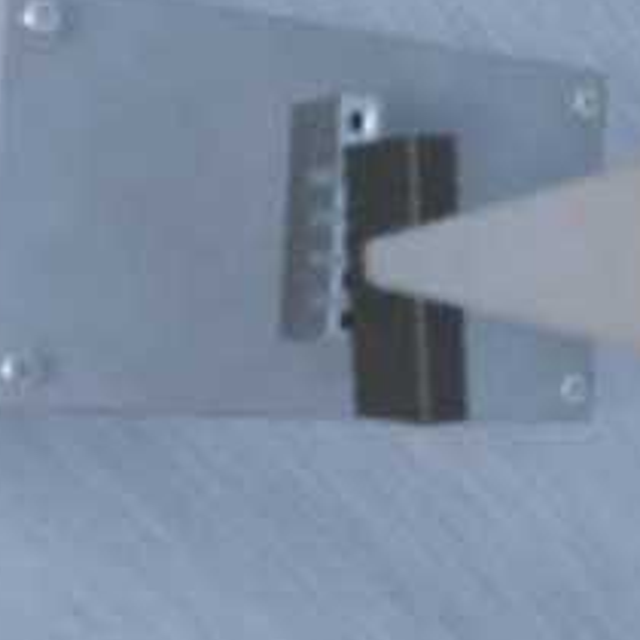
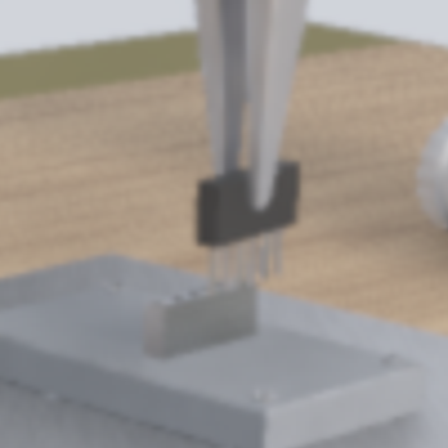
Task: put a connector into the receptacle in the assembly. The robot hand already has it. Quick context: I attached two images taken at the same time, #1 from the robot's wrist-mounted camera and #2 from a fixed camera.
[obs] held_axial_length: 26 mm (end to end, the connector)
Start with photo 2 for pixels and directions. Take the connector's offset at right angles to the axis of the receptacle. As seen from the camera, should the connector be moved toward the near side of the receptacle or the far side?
near
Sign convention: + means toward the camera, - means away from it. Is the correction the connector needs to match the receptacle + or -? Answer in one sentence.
The correction is +.
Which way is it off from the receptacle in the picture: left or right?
Right
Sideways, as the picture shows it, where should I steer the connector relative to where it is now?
Further left
